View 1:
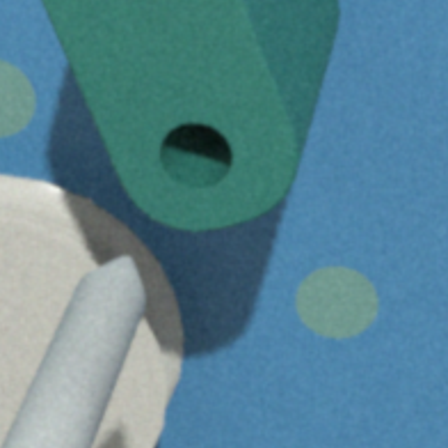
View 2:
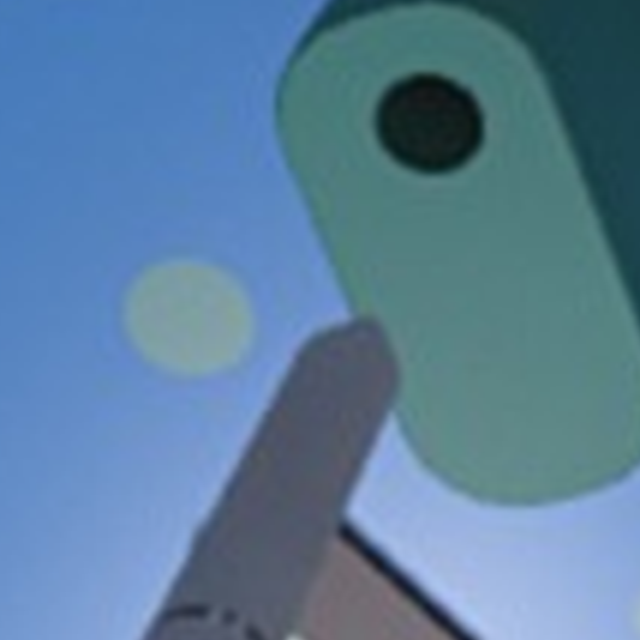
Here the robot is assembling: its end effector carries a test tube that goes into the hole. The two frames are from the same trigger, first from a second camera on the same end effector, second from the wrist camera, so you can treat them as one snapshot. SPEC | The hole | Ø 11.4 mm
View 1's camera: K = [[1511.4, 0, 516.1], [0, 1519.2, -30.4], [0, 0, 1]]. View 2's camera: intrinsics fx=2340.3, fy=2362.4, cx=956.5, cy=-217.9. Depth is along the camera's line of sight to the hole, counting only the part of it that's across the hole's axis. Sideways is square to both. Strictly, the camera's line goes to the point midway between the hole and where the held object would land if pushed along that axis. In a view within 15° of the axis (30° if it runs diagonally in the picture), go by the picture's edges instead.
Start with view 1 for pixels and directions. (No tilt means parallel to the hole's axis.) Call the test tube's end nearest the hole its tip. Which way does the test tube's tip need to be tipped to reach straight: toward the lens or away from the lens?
Away from the lens, by 2°.
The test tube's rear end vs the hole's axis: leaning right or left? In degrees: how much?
1° right
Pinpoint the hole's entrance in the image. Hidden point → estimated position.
(196, 155)
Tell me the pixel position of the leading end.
(125, 263)
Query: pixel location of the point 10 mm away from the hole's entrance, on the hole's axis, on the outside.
(183, 185)
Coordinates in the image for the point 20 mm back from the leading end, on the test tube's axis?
(86, 353)
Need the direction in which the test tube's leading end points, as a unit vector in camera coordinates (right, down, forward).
[-0.01, -0.36, 0.93]
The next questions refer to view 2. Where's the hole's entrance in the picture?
(429, 124)
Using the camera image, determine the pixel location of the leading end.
(370, 327)
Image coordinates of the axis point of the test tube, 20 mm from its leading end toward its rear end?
(308, 452)
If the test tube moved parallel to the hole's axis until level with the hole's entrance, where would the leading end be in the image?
(453, 143)
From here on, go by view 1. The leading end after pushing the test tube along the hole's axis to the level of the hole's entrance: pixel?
(180, 143)
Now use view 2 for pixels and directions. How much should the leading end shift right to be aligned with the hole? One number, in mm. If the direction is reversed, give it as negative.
-3
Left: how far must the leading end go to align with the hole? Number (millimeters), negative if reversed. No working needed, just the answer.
3
